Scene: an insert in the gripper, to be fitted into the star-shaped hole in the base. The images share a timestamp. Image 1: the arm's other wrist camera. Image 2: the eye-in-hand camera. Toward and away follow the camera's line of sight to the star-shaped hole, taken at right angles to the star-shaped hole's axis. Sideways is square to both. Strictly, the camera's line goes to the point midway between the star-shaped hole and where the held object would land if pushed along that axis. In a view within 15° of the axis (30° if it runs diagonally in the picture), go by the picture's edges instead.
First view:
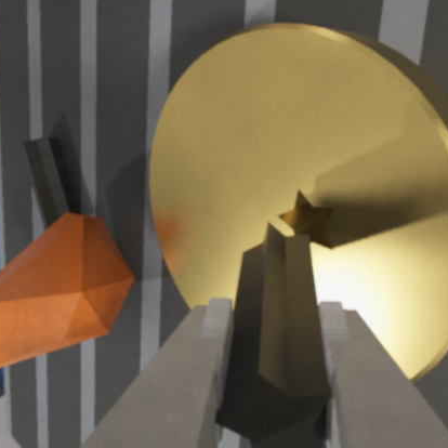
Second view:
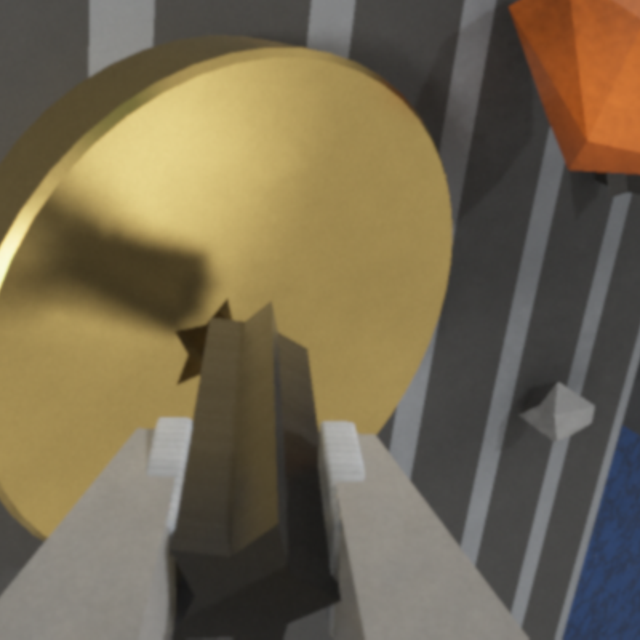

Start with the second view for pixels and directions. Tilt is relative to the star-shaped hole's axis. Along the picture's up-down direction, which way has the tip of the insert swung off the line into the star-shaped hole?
Upward

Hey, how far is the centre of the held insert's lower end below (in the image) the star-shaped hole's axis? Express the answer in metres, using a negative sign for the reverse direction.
-0.005

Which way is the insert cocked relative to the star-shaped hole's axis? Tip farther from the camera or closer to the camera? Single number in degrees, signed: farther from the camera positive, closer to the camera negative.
25
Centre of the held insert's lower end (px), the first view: [279, 253]
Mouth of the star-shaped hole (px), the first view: [307, 223]
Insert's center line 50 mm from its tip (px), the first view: [277, 405]
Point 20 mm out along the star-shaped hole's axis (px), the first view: [269, 246]
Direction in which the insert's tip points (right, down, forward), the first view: [0.02, -0.23, 0.97]
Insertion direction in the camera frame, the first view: [0.57, -0.11, 0.82]
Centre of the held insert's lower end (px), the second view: [253, 347]
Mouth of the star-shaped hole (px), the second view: [213, 345]
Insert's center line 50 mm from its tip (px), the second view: [247, 569]
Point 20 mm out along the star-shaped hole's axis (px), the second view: [266, 400]
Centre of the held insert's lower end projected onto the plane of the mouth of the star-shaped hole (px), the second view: [223, 318]
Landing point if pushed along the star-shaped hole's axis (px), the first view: [300, 239]
